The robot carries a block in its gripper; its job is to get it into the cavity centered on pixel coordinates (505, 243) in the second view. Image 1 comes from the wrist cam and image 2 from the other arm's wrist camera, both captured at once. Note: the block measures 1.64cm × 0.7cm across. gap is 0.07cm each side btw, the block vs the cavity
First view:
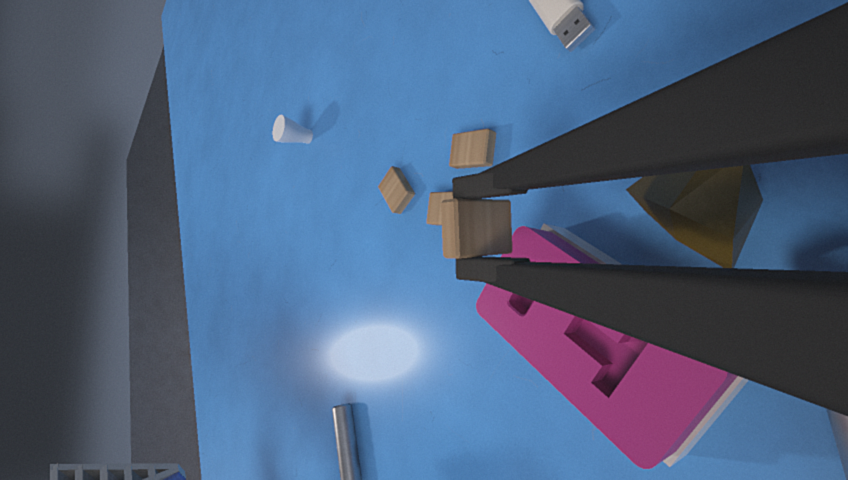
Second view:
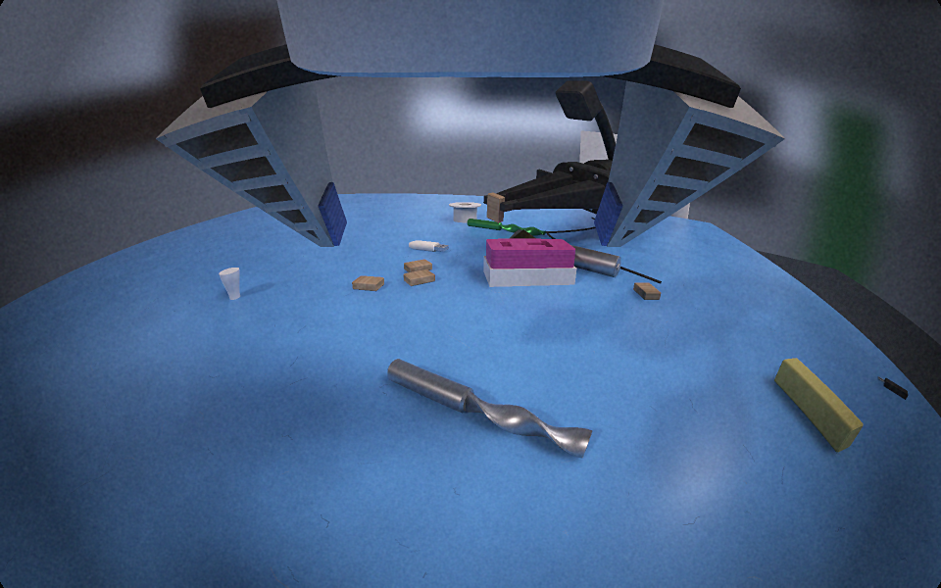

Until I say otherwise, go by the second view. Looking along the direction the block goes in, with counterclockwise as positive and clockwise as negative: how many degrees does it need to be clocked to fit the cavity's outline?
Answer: -30°

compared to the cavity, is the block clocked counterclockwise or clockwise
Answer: counterclockwise

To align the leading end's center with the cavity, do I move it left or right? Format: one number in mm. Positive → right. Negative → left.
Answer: 10

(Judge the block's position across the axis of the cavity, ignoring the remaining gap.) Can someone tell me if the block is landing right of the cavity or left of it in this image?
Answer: It's landing left of it.

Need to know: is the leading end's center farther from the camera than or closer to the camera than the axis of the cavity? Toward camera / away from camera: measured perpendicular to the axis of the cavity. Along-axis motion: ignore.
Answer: Farther

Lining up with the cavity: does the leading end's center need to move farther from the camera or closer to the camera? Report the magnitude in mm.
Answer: 16 mm closer

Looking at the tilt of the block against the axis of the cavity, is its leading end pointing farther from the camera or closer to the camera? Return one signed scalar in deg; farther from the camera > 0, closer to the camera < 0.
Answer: 10

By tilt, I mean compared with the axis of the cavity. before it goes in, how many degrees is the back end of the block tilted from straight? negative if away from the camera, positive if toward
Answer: +10°
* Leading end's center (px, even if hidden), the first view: x=504, y=226
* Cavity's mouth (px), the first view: x=526, y=288
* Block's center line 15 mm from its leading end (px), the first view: x=469, y=228
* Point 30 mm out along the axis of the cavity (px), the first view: x=468, y=285
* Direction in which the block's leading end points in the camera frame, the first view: [0.79, -0.05, 0.61]
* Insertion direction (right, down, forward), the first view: [0.73, 0.10, 0.68]
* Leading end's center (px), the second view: x=494, y=219
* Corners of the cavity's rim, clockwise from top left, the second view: x=499, y=241, x=508, y=241, x=512, y=246, x=503, y=246
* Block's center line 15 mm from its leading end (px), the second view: x=495, y=203
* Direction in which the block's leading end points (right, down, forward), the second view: [-0.02, 0.84, 0.54]
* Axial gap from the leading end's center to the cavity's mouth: 18 mm
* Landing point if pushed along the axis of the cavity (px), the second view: x=494, y=238
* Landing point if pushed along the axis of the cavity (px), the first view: x=536, y=233

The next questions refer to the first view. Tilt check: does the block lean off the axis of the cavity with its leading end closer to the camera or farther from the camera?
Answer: Closer

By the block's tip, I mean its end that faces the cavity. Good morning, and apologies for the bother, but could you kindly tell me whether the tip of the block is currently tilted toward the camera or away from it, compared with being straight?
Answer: Toward
